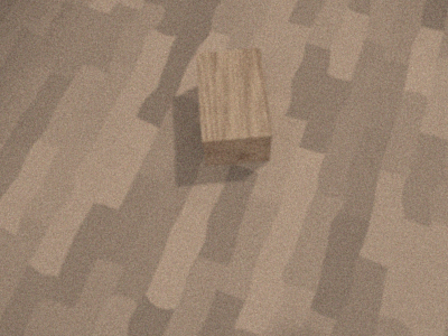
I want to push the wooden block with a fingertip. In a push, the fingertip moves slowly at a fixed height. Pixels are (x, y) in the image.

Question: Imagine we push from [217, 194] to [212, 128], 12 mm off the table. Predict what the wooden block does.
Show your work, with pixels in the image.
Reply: In the image, it goes mostly up.
The center of mass is at [233, 107].
The push's line passes left of the center of mass.
Pushing up, left of the center of mass, turns it clockwise.
Answer: It slides, and turns clockwise by about 25° (seen from above).
